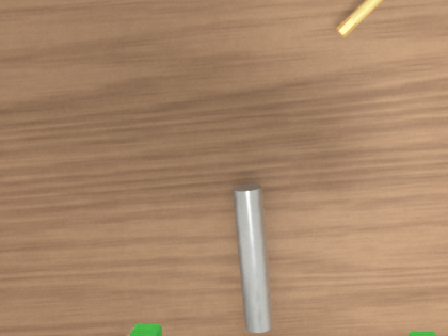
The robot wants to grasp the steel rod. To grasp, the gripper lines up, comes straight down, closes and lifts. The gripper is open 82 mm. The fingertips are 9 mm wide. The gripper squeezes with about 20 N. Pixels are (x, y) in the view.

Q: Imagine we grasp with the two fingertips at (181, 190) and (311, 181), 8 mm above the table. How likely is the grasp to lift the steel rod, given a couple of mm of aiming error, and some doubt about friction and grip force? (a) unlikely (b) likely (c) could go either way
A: b
